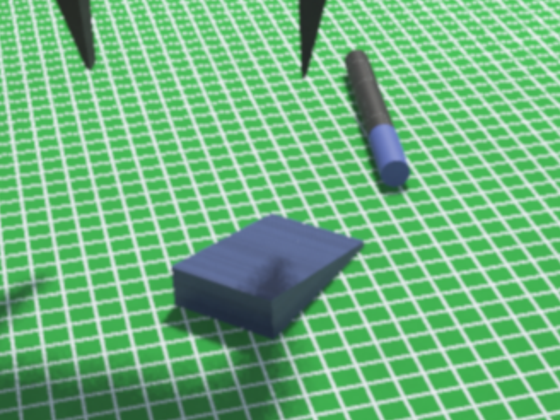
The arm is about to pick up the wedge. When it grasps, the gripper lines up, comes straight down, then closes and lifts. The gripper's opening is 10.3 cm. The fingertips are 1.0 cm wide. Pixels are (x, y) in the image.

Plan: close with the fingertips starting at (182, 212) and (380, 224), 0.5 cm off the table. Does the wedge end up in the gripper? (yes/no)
no
